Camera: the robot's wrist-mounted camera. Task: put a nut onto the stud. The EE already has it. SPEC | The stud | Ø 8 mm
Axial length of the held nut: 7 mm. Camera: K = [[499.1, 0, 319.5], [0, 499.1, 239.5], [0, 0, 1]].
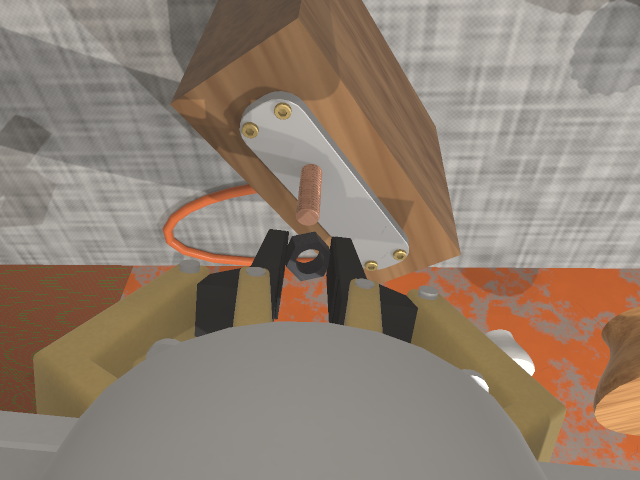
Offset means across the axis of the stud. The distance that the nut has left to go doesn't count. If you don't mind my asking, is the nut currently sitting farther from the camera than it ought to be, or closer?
farther

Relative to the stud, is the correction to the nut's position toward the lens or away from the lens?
Toward the lens

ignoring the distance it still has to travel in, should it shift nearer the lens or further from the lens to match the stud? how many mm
nearer the lens, 1.2 mm

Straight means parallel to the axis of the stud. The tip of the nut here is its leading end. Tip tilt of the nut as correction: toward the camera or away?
As correction, the tip should be tilted 18° toward the camera.

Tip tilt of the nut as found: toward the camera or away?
As found, the tip is tilted 18° away from the camera.

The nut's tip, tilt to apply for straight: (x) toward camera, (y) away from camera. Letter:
x

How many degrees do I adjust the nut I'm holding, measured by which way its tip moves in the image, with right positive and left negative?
14°
